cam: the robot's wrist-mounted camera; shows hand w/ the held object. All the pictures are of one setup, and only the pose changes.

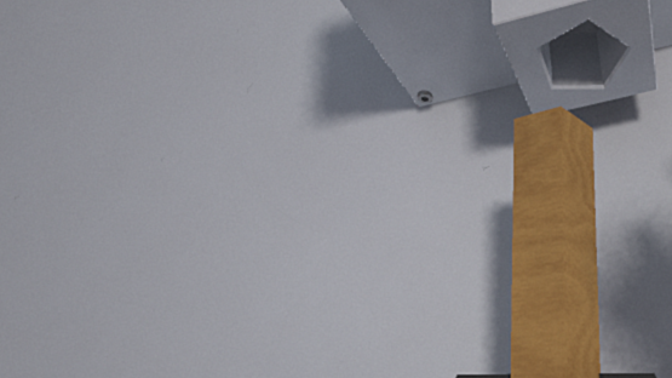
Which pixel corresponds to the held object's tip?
(551, 131)
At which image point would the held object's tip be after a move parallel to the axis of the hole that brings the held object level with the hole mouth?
(545, 62)

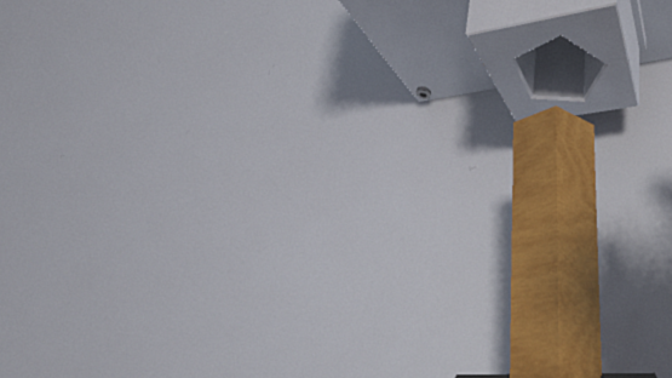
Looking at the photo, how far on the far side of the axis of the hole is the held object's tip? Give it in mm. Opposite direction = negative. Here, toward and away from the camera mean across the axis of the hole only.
-2
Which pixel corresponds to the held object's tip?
(552, 131)
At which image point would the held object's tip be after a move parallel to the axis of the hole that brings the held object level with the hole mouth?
(556, 68)

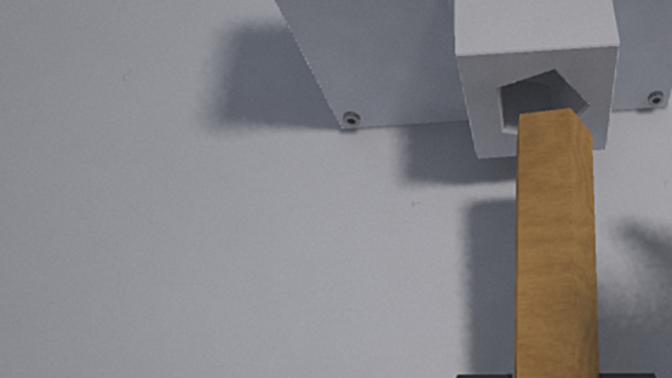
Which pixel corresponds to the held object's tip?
(551, 131)
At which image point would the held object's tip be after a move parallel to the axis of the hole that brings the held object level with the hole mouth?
(548, 107)

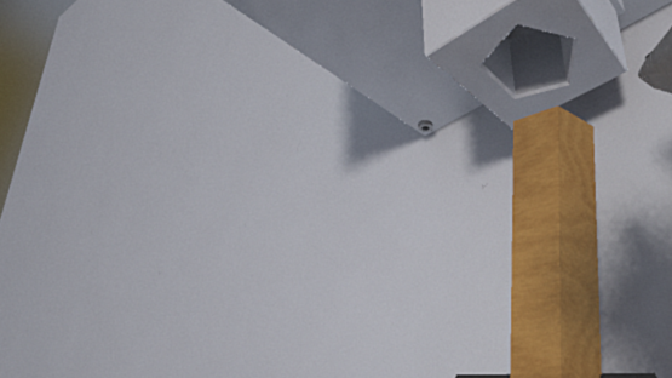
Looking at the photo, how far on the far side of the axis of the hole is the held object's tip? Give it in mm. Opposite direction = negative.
6
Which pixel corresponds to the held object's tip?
(552, 131)
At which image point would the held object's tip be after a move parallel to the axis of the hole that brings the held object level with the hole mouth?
(545, 79)
